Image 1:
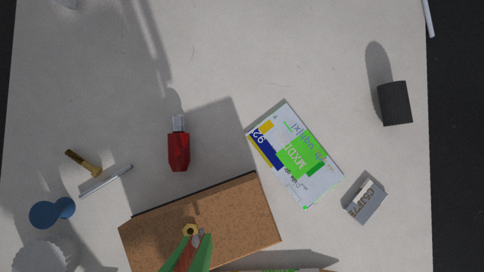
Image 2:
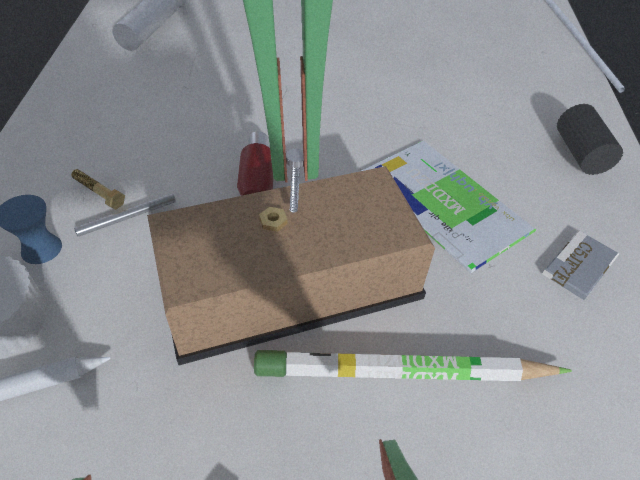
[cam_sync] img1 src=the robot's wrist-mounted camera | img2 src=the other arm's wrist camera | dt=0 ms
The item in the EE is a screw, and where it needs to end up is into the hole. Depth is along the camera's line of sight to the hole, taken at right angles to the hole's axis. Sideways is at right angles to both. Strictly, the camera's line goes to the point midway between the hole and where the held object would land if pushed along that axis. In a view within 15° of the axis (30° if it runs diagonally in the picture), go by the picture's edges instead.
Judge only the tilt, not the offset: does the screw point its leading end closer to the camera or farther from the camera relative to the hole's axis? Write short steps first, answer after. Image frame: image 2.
If it were straight, the screw would be seen about 44° from end-on
It's seen about 46° from end-on
Its back end leans 46 - 44 = 2° farther from the camera, so its leading end points closer to the camera
So: Closer
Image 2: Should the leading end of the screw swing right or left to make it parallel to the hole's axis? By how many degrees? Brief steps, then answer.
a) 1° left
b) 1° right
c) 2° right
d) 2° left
Leading end at x=293, y=209
20 mm back along its center line: x=295, y=166
If it were straight, that would be at x=293, y=168
The difference has a component of 2.4 px right
At about 3.0 px/mm, that's 2.4 / 3.0 = 0.8 mm
Its back end leans asin(0.8 / 20) = 2° that way, so its leading end points left
So: c
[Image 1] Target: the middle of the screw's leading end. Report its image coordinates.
x=201, y=229
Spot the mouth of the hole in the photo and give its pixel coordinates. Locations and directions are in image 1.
x=190, y=231
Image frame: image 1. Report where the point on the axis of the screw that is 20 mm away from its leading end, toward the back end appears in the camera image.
x=198, y=238
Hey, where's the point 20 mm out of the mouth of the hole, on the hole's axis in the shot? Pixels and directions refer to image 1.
x=184, y=242
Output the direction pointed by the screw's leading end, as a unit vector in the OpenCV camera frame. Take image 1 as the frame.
[-0.07, 0.12, 0.99]
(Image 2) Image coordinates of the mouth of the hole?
x=273, y=216
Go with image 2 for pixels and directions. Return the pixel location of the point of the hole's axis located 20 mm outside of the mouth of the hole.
x=271, y=176
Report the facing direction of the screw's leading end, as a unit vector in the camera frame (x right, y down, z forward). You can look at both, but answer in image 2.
[-0.08, 0.67, 0.74]
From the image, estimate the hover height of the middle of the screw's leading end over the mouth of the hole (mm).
2.5 mm
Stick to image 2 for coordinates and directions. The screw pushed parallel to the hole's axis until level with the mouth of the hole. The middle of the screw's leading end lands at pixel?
x=293, y=214
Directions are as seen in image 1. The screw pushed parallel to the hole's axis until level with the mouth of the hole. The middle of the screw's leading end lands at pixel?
x=201, y=228
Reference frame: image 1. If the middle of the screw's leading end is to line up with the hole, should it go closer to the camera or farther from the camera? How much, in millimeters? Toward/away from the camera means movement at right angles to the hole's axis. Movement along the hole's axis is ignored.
Farther, 4.4 mm
